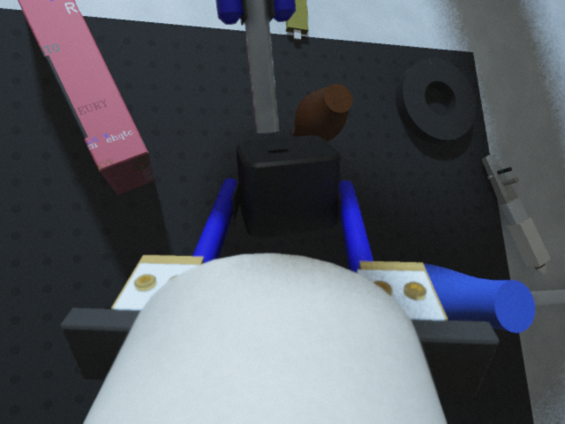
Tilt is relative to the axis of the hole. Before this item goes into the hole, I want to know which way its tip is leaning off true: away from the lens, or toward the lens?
Toward the lens
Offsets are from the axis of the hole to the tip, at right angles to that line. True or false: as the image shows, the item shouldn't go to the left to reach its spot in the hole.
True
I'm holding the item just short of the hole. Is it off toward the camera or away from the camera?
It's off toward the camera.
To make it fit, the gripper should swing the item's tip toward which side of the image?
Left
